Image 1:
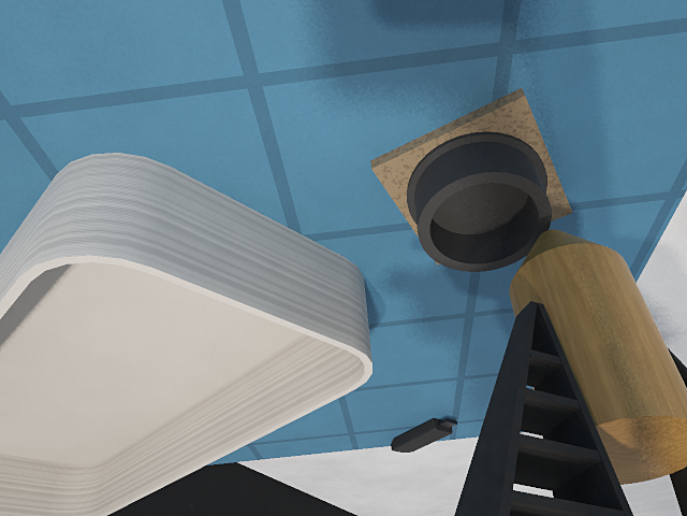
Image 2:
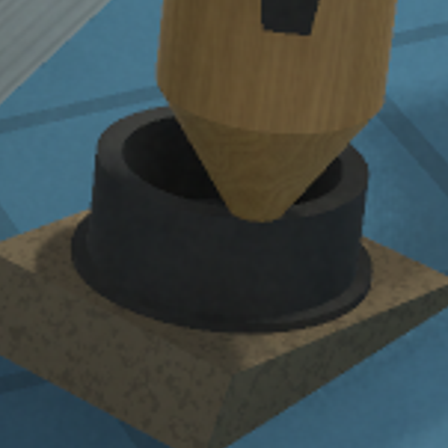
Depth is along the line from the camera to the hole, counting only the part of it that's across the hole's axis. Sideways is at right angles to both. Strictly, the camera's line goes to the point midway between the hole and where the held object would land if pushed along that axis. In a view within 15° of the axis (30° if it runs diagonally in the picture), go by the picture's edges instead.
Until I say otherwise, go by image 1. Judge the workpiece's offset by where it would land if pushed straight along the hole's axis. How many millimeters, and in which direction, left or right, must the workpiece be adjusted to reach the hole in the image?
14.9 mm, left

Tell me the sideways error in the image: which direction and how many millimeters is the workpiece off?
Right, 14.9 mm

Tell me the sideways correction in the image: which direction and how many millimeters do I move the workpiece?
Left, 14.9 mm

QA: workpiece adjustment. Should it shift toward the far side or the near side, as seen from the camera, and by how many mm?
Near side, 9.3 mm

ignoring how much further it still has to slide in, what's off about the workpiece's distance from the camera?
it's too far

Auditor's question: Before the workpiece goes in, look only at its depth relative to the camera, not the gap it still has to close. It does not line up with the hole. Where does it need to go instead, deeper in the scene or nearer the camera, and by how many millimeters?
Nearer the camera, 9.3 mm
